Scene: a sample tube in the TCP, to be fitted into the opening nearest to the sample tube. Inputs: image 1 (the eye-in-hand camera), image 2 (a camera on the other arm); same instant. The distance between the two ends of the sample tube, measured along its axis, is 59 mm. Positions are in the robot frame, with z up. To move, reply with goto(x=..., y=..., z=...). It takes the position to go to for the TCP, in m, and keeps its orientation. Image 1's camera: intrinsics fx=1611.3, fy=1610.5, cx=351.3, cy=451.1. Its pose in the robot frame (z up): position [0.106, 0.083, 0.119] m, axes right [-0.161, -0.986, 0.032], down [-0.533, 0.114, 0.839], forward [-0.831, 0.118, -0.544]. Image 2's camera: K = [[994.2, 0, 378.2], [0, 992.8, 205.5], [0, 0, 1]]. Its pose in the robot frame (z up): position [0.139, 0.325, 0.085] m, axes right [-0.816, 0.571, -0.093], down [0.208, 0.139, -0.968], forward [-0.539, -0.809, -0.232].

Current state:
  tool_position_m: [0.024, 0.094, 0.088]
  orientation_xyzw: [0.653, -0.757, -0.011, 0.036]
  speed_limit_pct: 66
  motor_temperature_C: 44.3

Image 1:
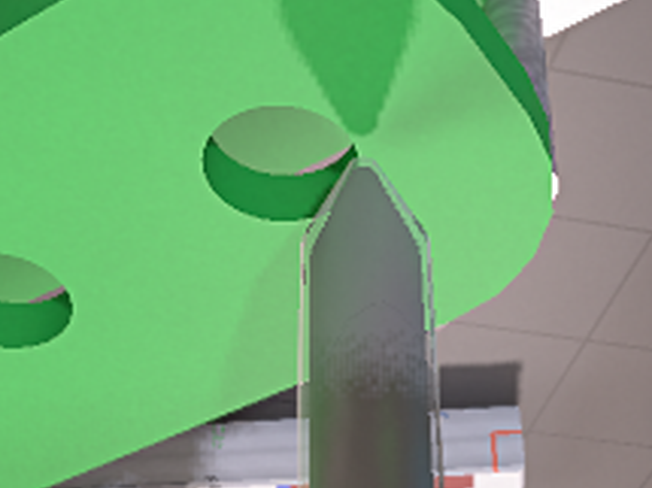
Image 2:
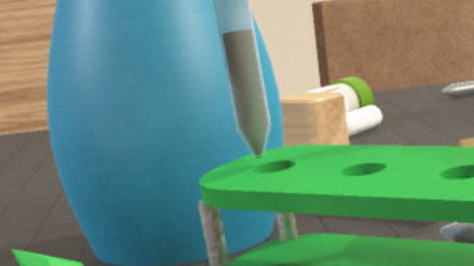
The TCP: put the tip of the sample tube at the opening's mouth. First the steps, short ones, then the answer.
Now at [0.024, 0.094, 0.088]
Move by [-0.001, 0.006, -0.002]
x: 0.024 - 0.001 = 0.023
y: 0.094 + 0.006 = 0.100
z: 0.088 - 0.002 = 0.086
=> goto(x=0.023, y=0.100, z=0.086)
